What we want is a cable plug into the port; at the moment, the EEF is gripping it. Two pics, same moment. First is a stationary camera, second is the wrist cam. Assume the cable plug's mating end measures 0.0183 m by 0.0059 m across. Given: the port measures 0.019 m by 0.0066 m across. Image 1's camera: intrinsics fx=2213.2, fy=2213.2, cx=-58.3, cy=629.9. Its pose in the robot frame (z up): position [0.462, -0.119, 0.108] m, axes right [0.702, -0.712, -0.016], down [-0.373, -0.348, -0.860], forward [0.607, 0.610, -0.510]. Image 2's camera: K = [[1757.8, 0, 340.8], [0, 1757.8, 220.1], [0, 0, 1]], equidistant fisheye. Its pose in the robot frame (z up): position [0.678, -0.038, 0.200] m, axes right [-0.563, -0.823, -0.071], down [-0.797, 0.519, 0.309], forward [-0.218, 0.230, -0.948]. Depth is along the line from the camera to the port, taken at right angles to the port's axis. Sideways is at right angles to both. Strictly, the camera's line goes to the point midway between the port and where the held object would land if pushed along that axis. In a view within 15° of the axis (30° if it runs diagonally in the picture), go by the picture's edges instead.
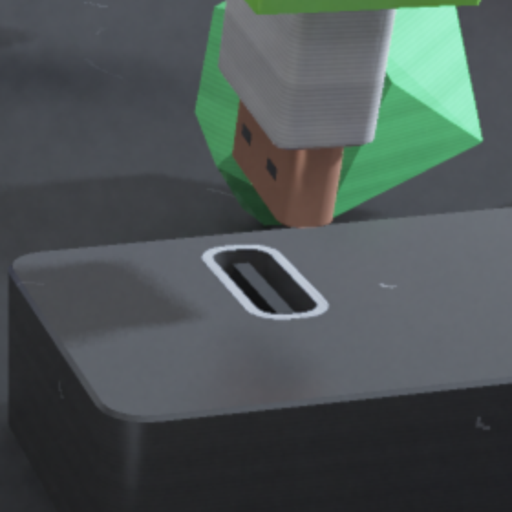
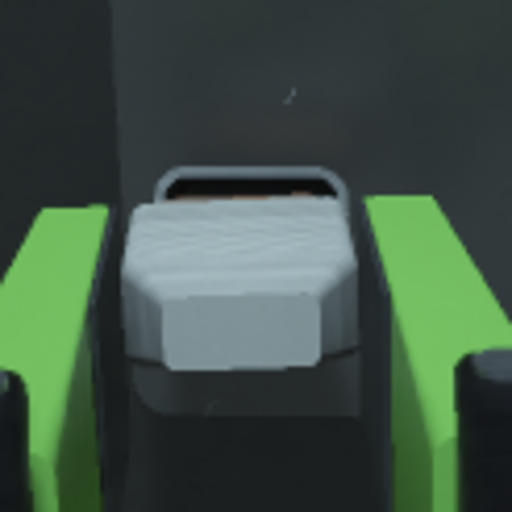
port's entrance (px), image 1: [263, 280]
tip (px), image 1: [280, 187]
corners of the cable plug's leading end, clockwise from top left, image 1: [226, 150], [279, 147], [338, 227], [282, 230]
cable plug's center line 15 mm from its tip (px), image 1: [301, 51]
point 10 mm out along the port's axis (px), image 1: [269, 190]
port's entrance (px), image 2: [251, 205]
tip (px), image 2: [238, 223]
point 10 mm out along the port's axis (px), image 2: [239, 234]
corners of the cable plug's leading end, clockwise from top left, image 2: [148, 199], [326, 192], [328, 248], [151, 254]
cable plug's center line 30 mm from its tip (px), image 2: [241, 320]
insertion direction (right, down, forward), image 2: [0.07, -0.31, 0.95]
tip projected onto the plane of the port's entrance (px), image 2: [250, 194]
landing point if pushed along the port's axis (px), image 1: [274, 279]
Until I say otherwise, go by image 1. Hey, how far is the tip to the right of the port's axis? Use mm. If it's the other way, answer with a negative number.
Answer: 1.2
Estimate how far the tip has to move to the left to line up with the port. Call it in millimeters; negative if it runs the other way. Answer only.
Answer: 1.2
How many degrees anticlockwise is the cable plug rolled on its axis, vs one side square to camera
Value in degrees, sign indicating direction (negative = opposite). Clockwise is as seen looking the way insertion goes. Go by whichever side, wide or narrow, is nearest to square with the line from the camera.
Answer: 22.8
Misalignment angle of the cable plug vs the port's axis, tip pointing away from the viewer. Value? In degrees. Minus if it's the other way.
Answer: 6.6
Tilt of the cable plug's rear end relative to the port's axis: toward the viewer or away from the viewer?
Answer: toward
